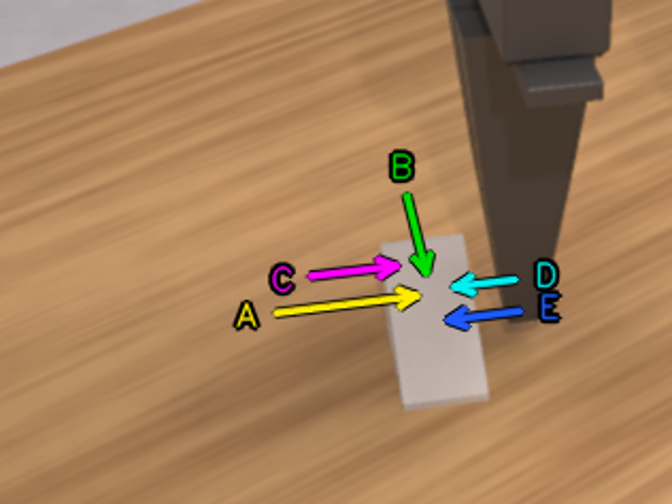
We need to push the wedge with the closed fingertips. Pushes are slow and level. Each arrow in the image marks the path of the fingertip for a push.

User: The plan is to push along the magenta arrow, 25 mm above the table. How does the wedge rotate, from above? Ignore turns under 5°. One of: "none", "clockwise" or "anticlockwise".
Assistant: clockwise
